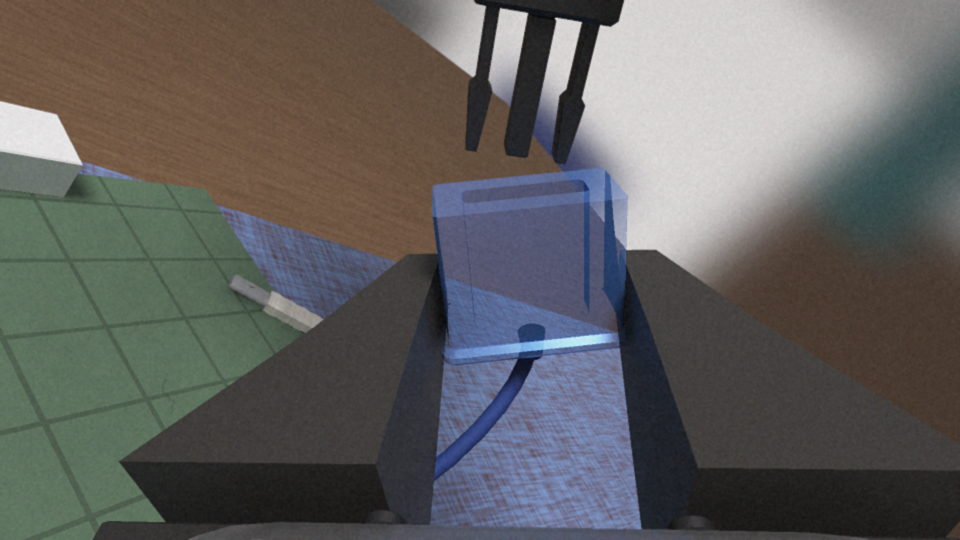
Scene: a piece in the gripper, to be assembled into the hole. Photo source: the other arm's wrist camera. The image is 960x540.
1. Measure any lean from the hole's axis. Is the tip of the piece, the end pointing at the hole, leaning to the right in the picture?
No
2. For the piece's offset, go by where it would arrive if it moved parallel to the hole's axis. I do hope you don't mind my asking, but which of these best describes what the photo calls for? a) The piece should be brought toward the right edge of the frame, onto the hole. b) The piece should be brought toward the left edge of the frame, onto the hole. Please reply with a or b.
a
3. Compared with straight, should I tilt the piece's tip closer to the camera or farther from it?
Closer to the camera.
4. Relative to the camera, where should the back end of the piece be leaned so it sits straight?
Away from the camera
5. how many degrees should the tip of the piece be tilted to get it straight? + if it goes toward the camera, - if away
+4°
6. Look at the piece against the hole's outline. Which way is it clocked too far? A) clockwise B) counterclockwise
A
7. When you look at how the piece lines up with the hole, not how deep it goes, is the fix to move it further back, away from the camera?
No
